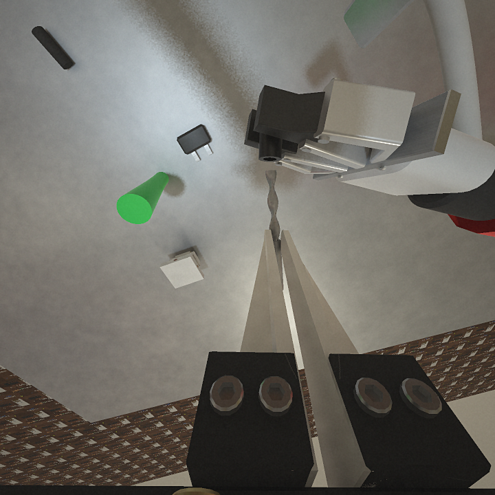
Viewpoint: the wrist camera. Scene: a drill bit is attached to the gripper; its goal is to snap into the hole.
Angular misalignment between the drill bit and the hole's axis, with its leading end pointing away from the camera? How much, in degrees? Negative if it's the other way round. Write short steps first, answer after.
If it were straight, the drill bit would be seen about 80° from end-on
It's seen about 84° from end-on
Its back end leans 84 - 80 = 4° away from the camera, so its leading end points towards the camera
Answer: -4

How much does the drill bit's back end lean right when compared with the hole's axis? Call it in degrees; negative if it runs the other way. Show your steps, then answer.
Leading end at (270, 170)
30 mm back along its center line: (274, 229)
If it were straight, that would be at (268, 230)
The difference has a component of 6.2 px right
At about 1.91 px/mm, that's 6.2 / 1.91 = 3.2 mm
Its back end leans asin(3.2 / 30) = 6° that way, so its leading end points left
Answer: 6

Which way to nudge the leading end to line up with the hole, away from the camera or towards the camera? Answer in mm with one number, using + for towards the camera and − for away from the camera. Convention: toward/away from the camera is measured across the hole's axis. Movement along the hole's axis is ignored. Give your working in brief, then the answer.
Leading end at (270, 170), hole at (269, 159)
Gap along the axis ≈ 6.1 mm
Pushed straight in, it lands at (271, 157)
Its miss has a component of 1.6 px towards the camera
Scale that way ≈ 0.49 px/mm
Offset = 1.6 / 0.49 = 3.3 mm
Answer: -3.3

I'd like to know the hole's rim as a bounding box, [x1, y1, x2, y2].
[263, 157, 276, 160]

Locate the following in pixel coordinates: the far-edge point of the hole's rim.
(269, 160)

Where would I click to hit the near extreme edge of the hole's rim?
(269, 157)

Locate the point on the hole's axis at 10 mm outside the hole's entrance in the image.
(269, 179)

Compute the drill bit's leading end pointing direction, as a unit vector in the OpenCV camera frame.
[-0.08, -0.98, -0.20]

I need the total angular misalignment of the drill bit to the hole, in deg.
7°

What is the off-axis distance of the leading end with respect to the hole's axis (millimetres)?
3.3 mm
